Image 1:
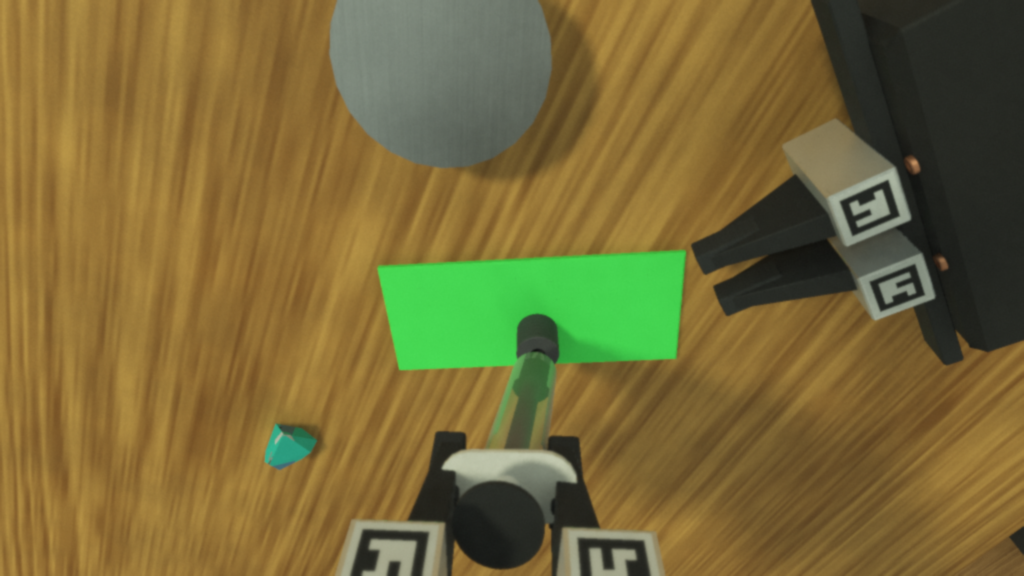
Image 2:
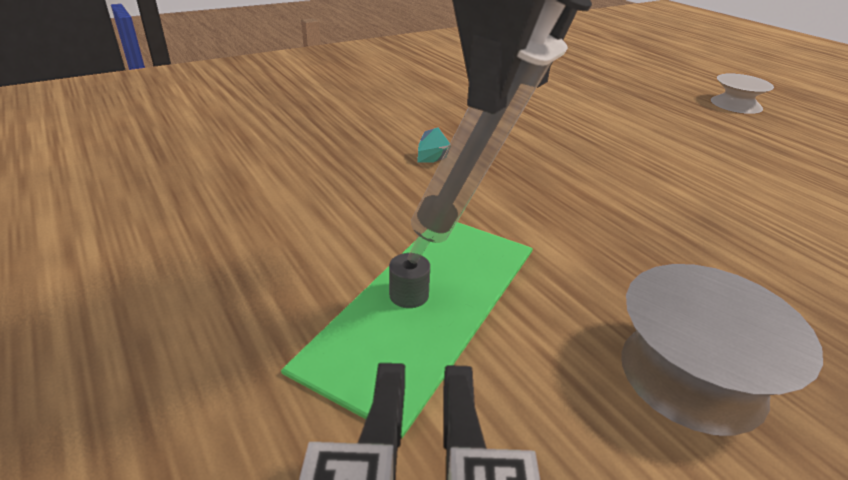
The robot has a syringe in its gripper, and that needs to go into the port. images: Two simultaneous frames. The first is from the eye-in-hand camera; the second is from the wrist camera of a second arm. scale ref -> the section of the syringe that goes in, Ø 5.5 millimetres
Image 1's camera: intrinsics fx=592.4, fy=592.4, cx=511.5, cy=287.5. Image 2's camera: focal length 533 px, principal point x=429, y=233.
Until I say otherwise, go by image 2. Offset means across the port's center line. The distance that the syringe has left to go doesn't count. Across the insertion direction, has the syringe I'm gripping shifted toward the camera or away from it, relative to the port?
It has shifted toward the camera.

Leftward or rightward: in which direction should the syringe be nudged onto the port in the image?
Leftward

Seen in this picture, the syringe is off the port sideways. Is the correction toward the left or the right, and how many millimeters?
Toward the left, 1 mm

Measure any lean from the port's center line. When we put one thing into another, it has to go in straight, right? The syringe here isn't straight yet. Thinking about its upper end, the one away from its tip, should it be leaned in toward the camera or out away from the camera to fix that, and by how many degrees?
Out away from the camera, 7.2 degrees.

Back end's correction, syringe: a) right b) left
b

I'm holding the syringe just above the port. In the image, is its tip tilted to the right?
No
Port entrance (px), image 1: x=537, y=354
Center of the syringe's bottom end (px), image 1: x=538, y=357
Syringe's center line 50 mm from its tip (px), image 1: x=526, y=408
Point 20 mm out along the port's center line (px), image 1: x=538, y=389
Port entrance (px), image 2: x=409, y=264
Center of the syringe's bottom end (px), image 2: x=412, y=259
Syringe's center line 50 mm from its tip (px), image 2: x=465, y=163
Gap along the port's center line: 4 mm
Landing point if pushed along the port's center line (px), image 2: x=412, y=266
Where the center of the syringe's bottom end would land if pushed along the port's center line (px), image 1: x=538, y=352

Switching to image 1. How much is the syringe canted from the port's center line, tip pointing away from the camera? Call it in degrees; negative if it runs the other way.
20.7

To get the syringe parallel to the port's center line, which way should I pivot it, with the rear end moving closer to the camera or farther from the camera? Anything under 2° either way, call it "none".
Farther
